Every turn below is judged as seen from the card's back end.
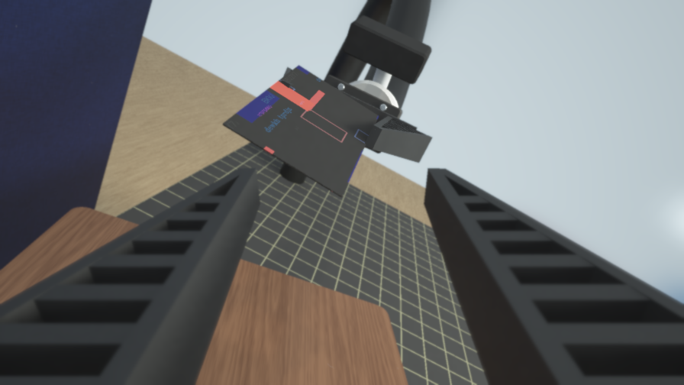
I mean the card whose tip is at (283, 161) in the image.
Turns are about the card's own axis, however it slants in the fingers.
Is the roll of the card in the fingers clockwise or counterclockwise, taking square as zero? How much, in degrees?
Counterclockwise, 9°
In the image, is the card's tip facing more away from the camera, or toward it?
Toward
